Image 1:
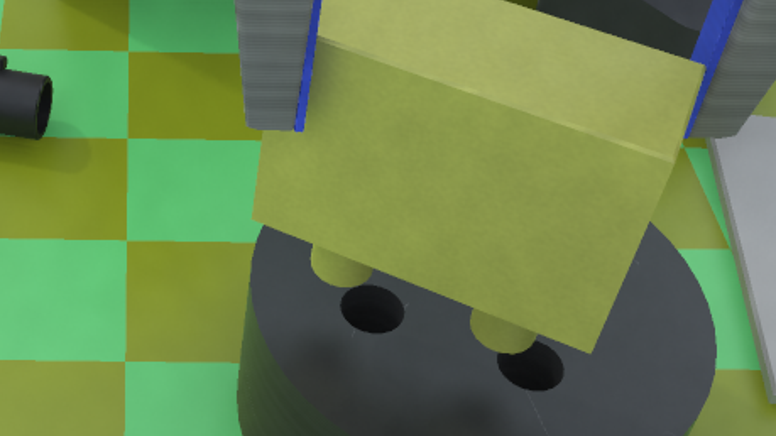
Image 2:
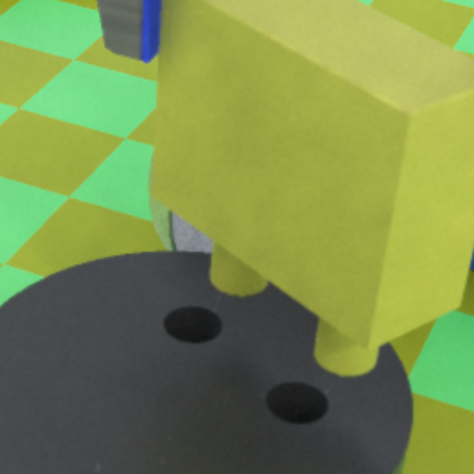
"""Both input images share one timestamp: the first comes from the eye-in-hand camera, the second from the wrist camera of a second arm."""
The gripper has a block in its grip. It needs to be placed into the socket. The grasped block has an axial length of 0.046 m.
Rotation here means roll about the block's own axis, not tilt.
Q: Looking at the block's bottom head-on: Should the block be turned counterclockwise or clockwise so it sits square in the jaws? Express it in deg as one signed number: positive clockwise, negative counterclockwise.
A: 28
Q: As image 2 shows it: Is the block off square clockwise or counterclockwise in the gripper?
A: Clockwise
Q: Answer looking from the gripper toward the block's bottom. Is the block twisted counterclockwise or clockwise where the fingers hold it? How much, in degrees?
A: 28° clockwise
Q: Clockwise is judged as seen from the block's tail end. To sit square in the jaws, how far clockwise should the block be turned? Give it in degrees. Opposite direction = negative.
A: -28
